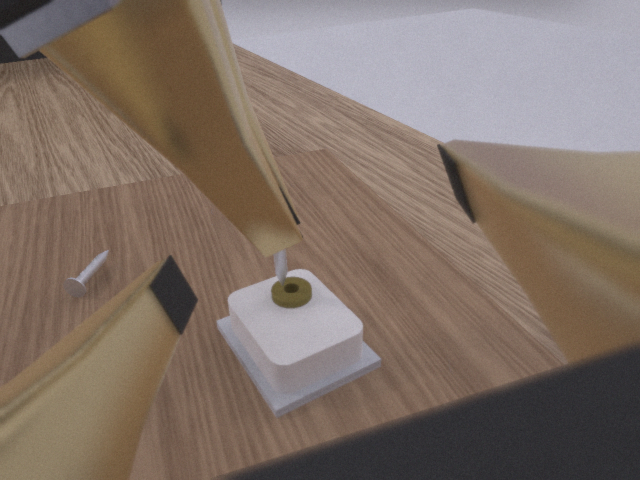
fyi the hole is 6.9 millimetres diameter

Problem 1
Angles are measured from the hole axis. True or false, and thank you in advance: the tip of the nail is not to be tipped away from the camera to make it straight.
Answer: True
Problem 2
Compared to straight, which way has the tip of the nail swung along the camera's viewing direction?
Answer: Away from the camera
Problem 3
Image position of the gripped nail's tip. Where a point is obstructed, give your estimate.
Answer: (282,285)
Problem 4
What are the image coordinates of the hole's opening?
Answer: (291,288)
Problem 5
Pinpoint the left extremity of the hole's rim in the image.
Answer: (283,288)
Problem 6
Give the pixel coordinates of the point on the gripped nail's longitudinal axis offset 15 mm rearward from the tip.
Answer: (280,258)
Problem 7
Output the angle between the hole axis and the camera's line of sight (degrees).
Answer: 53 deg
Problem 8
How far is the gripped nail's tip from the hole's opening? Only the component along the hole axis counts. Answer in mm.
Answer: 1.8 mm
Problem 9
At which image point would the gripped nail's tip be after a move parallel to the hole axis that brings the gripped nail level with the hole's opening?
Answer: (282,288)
